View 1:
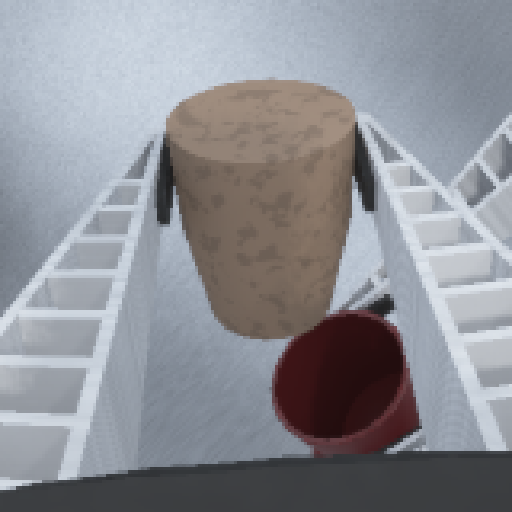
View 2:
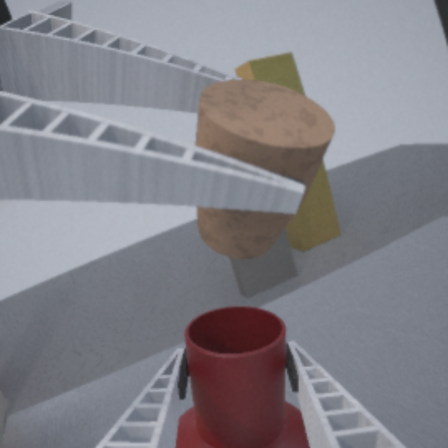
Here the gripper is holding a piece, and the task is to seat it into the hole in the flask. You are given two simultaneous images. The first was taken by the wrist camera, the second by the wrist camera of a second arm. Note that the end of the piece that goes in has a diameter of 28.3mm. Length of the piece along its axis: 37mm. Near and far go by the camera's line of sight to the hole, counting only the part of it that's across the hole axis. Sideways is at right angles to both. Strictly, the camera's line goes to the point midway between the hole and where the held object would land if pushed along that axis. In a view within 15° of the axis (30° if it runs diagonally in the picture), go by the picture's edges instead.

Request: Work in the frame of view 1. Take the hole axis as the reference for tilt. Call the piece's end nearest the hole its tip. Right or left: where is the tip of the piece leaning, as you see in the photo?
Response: left

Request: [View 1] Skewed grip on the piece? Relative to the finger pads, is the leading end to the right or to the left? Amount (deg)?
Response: 0°

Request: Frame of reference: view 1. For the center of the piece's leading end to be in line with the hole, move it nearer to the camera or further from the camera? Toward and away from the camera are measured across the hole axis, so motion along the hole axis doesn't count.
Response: Nearer

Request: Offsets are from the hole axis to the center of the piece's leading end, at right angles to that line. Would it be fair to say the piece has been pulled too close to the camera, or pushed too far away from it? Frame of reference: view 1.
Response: pushed

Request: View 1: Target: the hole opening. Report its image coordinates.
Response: (337, 375)

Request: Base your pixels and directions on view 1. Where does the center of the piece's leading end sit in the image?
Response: (271, 301)

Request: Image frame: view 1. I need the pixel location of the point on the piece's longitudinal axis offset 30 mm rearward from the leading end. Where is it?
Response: (263, 157)

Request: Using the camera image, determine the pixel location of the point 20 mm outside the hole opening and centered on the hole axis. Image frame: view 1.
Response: (295, 338)

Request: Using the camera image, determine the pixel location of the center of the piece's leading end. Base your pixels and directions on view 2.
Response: (236, 229)

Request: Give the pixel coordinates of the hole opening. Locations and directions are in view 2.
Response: (234, 328)

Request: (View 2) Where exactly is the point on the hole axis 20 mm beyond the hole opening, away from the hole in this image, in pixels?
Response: (231, 266)

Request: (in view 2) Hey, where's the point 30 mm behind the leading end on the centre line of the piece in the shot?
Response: (261, 136)

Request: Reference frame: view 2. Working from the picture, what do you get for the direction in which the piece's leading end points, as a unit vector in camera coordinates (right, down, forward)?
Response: [-0.15, 0.63, 0.76]

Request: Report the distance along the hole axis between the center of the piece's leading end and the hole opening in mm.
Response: 31.3 mm

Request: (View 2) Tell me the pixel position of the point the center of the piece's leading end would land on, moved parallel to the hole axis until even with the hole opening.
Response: (242, 330)

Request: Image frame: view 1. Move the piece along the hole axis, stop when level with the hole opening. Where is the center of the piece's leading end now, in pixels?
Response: (340, 363)

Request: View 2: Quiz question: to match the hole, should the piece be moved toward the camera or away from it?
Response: Away from it

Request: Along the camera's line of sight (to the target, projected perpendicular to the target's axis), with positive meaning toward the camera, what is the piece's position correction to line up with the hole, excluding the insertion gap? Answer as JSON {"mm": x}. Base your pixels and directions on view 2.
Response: {"mm": -1.4}

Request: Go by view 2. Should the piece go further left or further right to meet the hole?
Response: left

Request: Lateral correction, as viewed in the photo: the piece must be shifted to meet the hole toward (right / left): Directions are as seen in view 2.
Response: Left
